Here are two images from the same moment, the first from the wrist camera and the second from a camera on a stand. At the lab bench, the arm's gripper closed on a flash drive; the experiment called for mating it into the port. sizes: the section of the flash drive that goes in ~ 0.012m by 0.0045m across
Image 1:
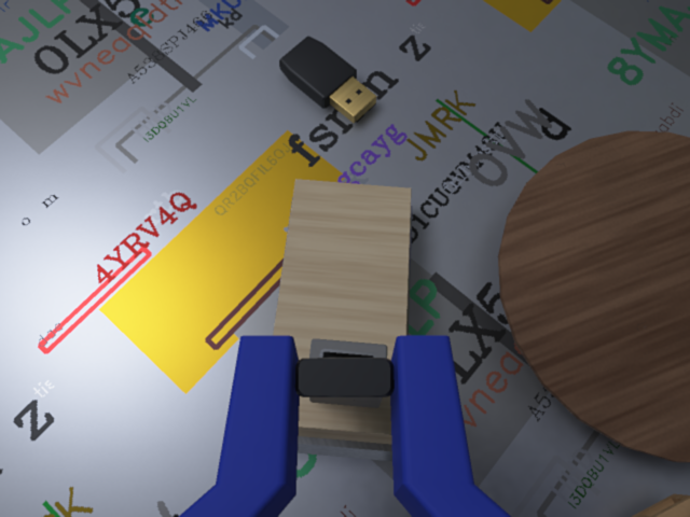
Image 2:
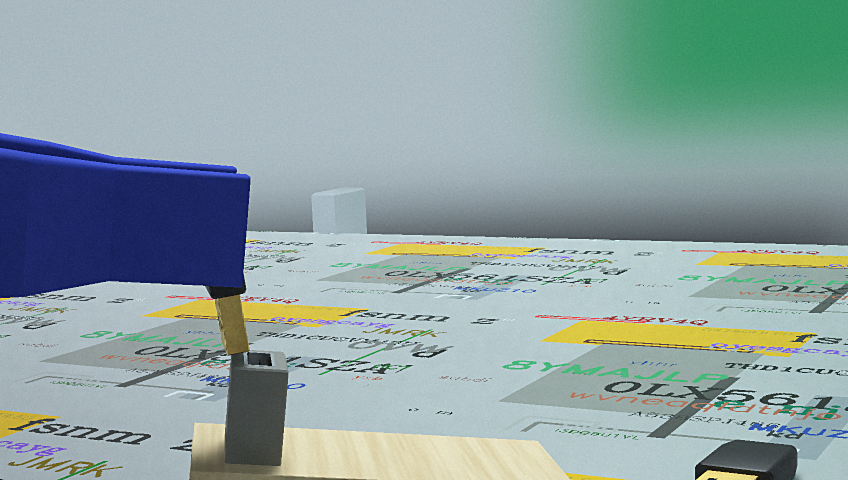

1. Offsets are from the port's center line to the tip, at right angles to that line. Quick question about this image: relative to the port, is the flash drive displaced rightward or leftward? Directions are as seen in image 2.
It's displaced leftward.
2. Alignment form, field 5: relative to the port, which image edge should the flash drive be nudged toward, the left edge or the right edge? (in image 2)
Right edge
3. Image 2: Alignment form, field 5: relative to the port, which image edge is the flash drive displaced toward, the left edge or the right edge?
Left edge
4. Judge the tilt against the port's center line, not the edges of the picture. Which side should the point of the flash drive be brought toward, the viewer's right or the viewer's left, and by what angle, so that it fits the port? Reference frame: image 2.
The viewer's left, 14°
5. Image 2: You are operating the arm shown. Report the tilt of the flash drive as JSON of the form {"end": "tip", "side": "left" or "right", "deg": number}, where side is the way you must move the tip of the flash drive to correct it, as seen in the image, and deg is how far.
{"end": "tip", "side": "left", "deg": 14}
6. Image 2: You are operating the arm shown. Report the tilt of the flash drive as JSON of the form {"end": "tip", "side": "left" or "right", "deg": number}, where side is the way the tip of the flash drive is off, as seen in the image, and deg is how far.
{"end": "tip", "side": "right", "deg": 14}
